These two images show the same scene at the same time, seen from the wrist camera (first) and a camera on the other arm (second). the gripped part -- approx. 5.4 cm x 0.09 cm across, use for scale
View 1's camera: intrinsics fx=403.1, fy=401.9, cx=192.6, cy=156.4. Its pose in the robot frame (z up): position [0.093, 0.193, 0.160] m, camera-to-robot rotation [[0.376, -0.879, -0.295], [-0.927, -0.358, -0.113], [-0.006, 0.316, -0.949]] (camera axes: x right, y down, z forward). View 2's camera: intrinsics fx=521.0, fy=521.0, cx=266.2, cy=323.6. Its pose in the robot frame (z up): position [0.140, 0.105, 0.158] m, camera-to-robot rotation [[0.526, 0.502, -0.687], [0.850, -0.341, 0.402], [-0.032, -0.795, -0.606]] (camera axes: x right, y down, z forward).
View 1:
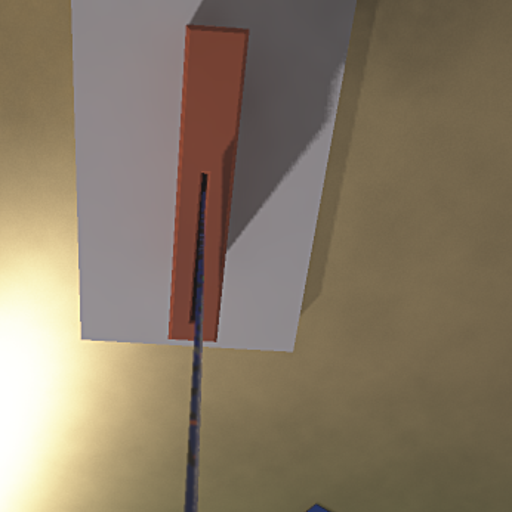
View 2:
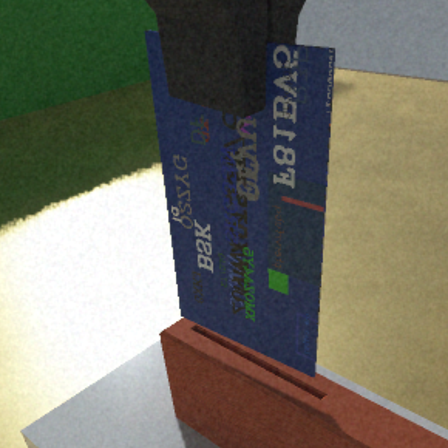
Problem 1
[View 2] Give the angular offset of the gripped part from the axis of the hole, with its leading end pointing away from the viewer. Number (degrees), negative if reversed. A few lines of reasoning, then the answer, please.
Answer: If it were straight, the gripped part would be seen about 51° from end-on
It's seen about 52° from end-on
Its tail end leans 52 - 51 = 1° away from the viewer, so its leading end points toward the viewer
=> -1
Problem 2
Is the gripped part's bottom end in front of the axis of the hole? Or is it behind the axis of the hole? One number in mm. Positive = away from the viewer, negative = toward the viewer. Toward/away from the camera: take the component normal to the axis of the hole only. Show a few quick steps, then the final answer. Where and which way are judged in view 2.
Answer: View 2: leading end at x=242, y=344, hole at x=253, y=359
View 1: leading end at x=202, y=271, hole at x=198, y=253
Let g be the gap along the axis, d the offset away from view 2's camera, and s the offset to the right in view 2
s ≈ -3.0 mm
In view 2 it looks 4.9 mm out along the axis: 0.75 g + 0.66 d + 0.01 s = 4.9
In view 1 it looks 1.1 mm across the axis (right is positive): -0.77 d - 0.64 s = 1.1
Solving: g = 5.6 mm, d = 1.1 mm
=> 1.1
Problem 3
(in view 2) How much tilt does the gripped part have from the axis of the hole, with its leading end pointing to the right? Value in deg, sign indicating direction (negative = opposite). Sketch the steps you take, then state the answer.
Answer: Leading end at x=242, y=344
50 mm back along its center line: x=236, y=193
If it were straight, that would be at x=231, y=195
The difference has a component of 5.1 px to the right
At about 3.83 px/mm, that's 5.1 / 3.83 = 1.3 mm
Its tail end leans asin(1.3 / 50) = 1° that way, so its leading end points to the left
=> -1
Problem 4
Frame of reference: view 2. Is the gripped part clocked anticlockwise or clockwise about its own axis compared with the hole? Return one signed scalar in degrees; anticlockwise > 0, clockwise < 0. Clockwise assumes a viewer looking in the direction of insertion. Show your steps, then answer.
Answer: Across its leading end, its midline runs from x=184, y=317 to x=310, y=375
Matched to the hole, that would run from x=187, y=315 to x=307, y=378
So it's rolled about 3° anticlockwise
=> 3
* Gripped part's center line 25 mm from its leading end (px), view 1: x=200, y=329
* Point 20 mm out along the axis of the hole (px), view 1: x=199, y=292
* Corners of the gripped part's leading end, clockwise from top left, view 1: x=202, y=195, x=205, y=196, x=202, y=337, x=200, y=337
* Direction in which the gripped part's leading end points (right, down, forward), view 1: [0.05, -0.31, 0.95]
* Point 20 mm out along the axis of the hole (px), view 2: x=250, y=308
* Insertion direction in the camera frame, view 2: [0.03, 0.80, 0.61]
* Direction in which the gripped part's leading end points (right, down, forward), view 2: [0.01, 0.81, 0.58]
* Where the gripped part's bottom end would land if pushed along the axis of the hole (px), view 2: x=243, y=357
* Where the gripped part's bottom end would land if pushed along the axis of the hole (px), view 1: x=202, y=261
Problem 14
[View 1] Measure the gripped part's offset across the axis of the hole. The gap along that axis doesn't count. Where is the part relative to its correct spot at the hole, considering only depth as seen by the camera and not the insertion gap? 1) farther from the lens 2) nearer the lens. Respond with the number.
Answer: 1
